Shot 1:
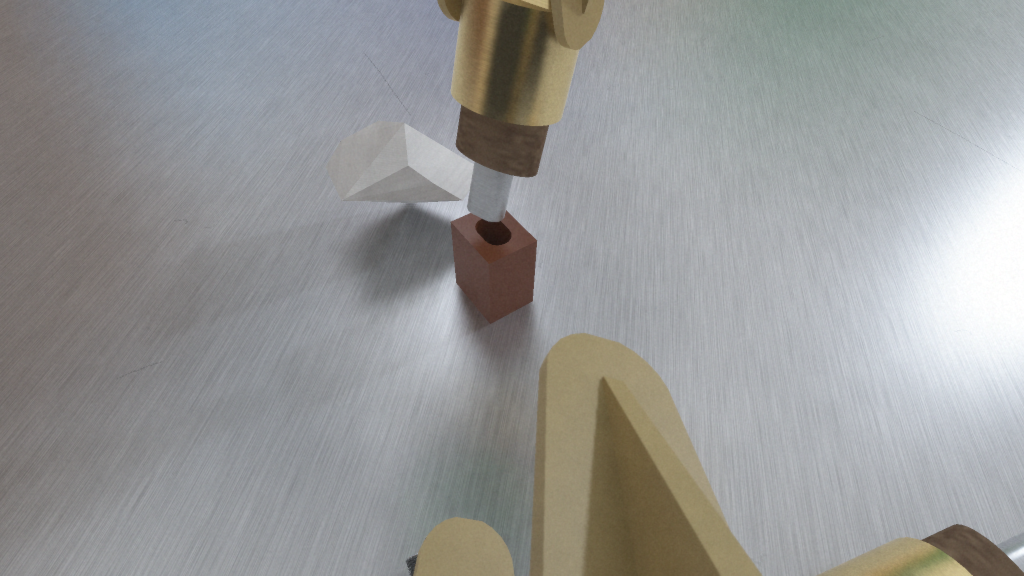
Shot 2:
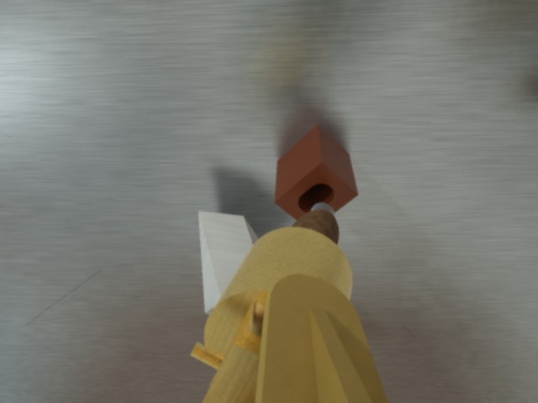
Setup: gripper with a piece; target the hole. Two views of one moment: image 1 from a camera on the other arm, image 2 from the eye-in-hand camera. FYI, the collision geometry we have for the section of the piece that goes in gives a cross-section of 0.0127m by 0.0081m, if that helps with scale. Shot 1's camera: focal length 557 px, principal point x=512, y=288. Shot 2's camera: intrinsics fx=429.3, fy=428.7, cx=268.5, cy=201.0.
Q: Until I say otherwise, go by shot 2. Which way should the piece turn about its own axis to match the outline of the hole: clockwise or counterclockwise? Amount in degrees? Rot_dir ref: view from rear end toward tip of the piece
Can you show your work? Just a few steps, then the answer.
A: Across its tip, its midline runs from x=309, y=212 to x=330, y=223
Matched to the hole, that would run from x=312, y=209 to x=327, y=226
So it's rolled about 23° counterclockwise
Final answer: Clockwise, 23°

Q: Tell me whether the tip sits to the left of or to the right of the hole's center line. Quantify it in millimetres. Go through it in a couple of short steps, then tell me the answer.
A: Tip at x=320, y=218, hole at x=315, y=198
Gap along the axis ≈ 8.5 mm
Pushed straight in, it lands at x=318, y=203
Its miss has a component of 2.6 px right
Scale that way ≈ 2.84 px/mm
Offset = 2.6 / 2.84 = 0.9 mm
Final answer: Right, 0.9 mm

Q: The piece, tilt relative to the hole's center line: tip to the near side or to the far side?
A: Far side

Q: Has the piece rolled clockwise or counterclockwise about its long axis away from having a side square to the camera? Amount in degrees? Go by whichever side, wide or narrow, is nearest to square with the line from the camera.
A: Clockwise, 6°

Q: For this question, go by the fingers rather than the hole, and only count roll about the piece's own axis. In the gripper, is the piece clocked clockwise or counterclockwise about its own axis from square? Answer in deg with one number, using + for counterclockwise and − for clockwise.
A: 4

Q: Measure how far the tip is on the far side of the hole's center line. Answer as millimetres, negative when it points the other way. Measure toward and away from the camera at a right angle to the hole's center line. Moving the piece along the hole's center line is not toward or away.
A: 2.3

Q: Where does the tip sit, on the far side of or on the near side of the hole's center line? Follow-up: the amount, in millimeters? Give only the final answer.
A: Far side, 2.3 mm
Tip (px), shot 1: x=485, y=212
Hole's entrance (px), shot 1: x=493, y=231
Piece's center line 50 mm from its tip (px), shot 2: x=282, y=313
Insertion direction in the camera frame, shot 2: [0.05, -0.56, 0.83]
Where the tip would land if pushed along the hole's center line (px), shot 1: x=486, y=232

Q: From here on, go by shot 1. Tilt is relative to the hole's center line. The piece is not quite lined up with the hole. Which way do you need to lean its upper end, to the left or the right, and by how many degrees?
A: To the left, 11°

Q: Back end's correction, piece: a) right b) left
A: b
